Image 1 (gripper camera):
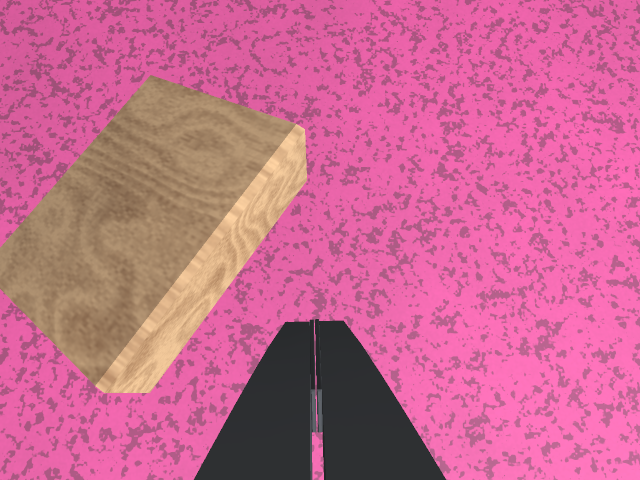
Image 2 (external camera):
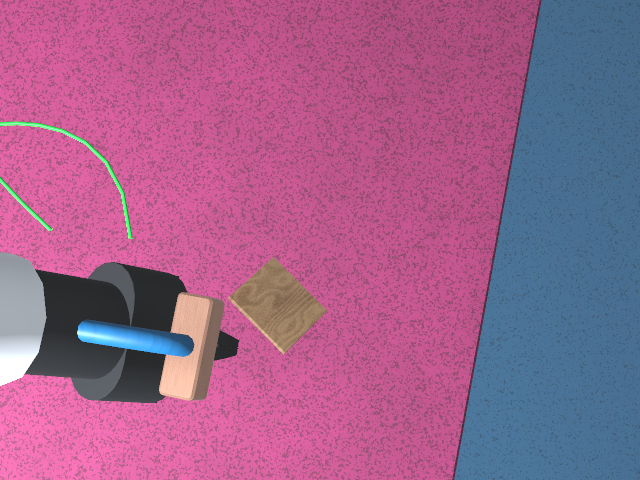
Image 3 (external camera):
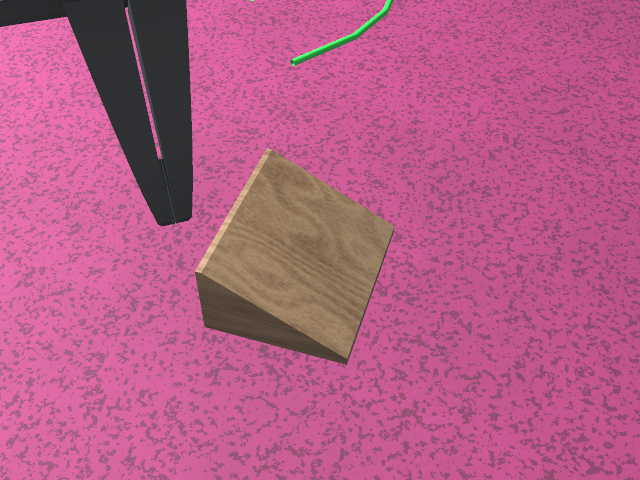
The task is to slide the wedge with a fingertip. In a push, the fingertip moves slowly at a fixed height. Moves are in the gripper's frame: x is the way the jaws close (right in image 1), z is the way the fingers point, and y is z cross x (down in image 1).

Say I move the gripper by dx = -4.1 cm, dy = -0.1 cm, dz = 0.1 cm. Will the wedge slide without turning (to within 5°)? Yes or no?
No
